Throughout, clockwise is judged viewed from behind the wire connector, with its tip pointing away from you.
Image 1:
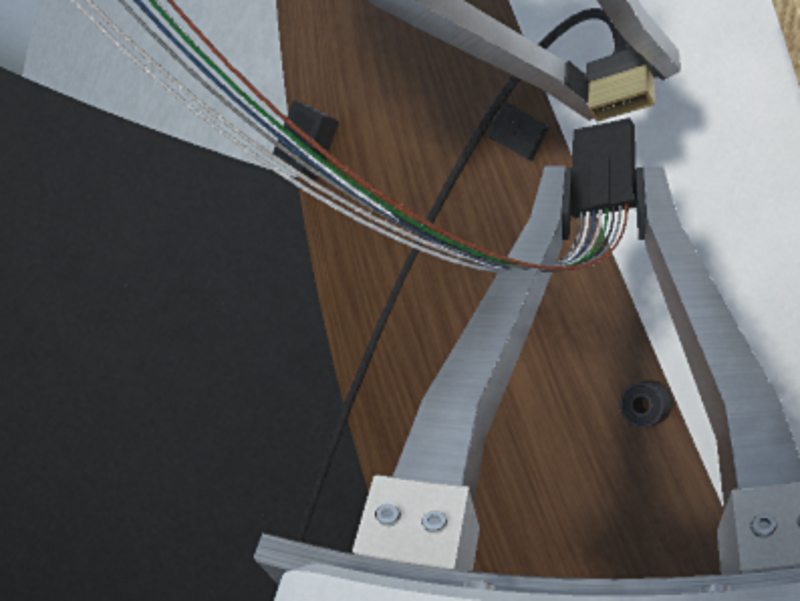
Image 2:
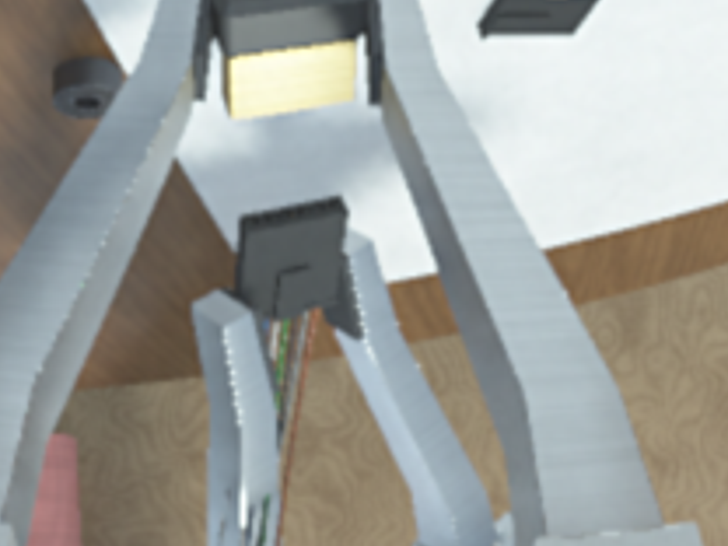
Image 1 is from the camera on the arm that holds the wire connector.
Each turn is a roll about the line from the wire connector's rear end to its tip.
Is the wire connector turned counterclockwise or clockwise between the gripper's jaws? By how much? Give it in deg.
20.8° counterclockwise
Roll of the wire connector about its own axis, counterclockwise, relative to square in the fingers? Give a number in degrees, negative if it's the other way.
+20.8
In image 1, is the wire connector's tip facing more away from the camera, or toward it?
Away
